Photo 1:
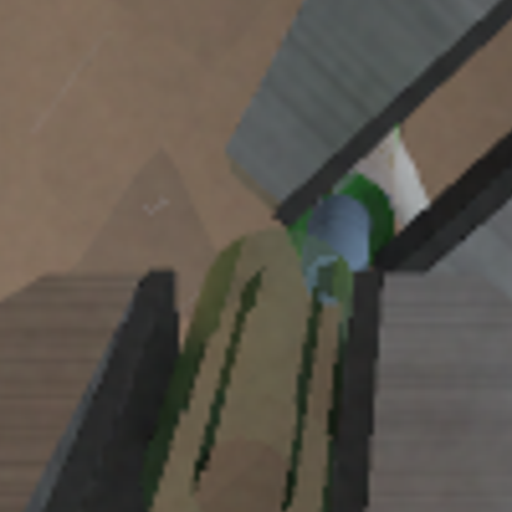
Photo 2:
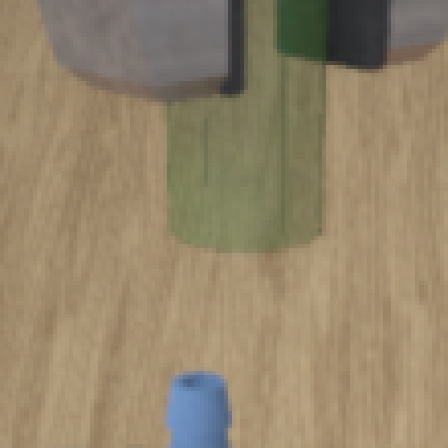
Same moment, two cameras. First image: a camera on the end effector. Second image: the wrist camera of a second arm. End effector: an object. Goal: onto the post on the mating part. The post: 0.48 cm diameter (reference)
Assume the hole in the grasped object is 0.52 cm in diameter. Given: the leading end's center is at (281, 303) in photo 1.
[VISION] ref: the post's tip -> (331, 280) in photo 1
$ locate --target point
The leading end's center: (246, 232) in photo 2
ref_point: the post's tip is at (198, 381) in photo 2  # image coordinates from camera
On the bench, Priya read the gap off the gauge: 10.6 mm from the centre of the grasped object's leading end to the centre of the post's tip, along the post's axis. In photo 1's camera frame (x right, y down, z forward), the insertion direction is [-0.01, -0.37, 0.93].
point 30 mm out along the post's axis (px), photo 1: (307, 456)
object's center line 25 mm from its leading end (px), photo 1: (247, 465)
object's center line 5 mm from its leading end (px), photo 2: (245, 157)
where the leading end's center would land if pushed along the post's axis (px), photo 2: (247, 379)
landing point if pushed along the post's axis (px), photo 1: (292, 252)
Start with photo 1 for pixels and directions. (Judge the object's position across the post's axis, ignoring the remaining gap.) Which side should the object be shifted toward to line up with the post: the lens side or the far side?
the far side
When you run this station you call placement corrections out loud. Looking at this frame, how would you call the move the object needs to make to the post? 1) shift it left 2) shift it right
2
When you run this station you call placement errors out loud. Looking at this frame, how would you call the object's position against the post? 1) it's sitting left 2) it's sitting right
1
